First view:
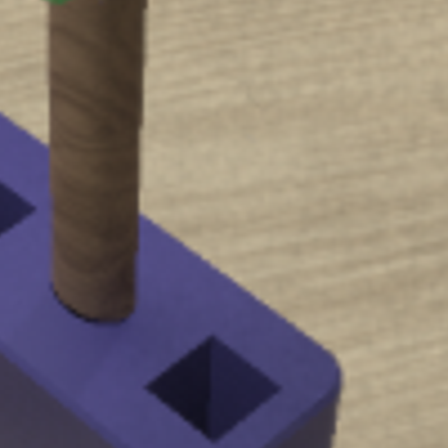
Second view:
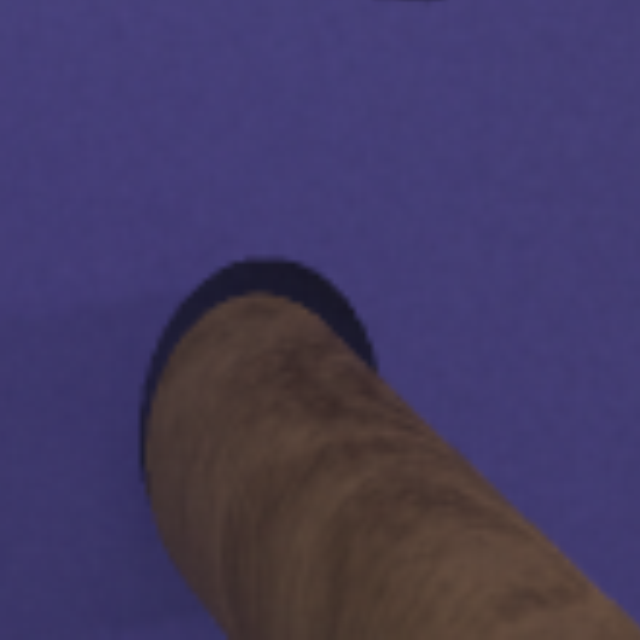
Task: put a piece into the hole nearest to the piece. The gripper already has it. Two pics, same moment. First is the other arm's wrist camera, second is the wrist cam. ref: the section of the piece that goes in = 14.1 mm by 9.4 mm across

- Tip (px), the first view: [94, 291]
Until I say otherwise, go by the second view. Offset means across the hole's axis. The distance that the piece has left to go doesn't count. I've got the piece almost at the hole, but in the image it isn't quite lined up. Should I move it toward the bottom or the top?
top
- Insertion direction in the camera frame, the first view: [-0.01, 0.53, 0.85]
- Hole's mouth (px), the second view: [260, 426]
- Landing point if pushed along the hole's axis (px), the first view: [94, 298]
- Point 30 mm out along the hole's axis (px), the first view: [85, 144]
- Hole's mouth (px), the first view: [92, 293]
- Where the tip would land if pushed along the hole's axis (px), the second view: [248, 443]
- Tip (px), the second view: [260, 459]
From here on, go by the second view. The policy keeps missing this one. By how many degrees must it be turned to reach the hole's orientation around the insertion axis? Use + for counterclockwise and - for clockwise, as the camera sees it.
-6°
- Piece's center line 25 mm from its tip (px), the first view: [94, 163]
